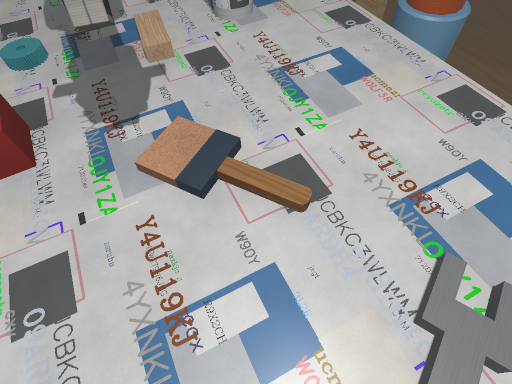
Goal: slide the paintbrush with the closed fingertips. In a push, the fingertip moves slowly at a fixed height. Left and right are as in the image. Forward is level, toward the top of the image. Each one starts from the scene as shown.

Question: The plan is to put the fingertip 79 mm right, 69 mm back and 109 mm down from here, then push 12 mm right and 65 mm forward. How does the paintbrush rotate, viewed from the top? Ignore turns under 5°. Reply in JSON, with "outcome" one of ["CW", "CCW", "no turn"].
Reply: {"outcome": "CCW"}

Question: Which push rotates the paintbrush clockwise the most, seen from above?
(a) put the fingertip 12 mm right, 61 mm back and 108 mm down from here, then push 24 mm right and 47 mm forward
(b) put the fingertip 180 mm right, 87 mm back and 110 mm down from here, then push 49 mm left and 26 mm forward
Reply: (a)

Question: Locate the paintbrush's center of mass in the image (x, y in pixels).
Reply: [211, 162]

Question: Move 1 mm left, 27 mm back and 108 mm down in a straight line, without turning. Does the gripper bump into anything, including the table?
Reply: Yes.

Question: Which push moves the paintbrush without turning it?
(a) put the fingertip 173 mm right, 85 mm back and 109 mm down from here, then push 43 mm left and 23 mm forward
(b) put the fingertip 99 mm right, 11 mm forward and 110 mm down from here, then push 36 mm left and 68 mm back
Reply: (a)
